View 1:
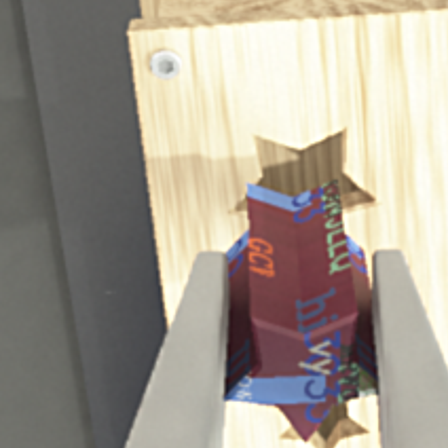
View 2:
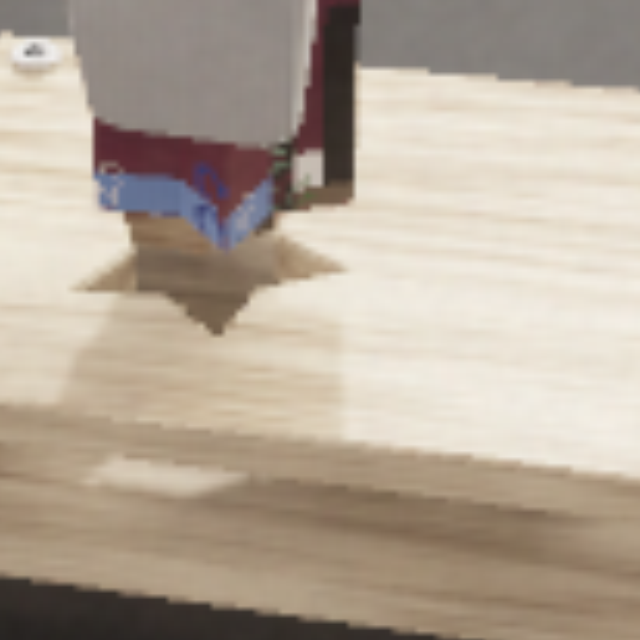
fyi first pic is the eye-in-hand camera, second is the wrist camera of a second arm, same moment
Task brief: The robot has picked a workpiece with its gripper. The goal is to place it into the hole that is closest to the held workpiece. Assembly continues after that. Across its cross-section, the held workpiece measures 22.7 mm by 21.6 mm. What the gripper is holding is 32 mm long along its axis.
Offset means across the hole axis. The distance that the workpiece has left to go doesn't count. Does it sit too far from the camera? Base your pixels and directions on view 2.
No.
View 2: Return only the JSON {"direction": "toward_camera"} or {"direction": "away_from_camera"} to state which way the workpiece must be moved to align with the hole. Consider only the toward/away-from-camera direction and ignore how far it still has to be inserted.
{"direction": "away_from_camera"}
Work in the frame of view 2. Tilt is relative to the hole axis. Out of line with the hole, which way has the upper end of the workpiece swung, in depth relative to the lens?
Away from the lens
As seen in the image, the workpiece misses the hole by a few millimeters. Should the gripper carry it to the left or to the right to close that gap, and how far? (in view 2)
To the left, 1.7 mm
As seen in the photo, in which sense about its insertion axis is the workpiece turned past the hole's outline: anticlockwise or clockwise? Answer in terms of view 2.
clockwise
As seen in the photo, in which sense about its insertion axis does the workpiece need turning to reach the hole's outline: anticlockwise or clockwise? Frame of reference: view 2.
anticlockwise
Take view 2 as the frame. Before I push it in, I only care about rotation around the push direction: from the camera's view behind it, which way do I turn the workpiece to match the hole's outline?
Counterclockwise
